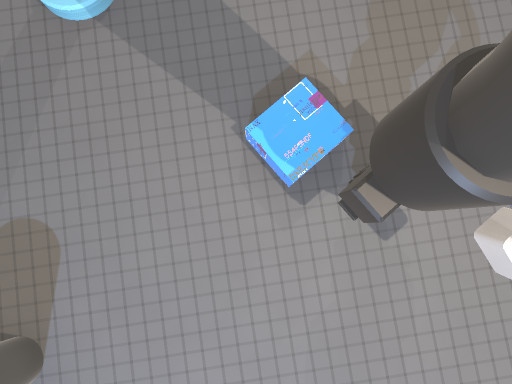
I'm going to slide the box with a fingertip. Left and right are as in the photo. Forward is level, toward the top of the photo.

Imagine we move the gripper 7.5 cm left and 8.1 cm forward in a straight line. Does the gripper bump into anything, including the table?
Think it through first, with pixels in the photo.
Path of the gripper's tip: [364, 179] to [290, 102]
Height above the table: 1.4 cm to 1.4 cm
After 3.6 cm, a finger hits the box at [344, 137].
Answer: Yes
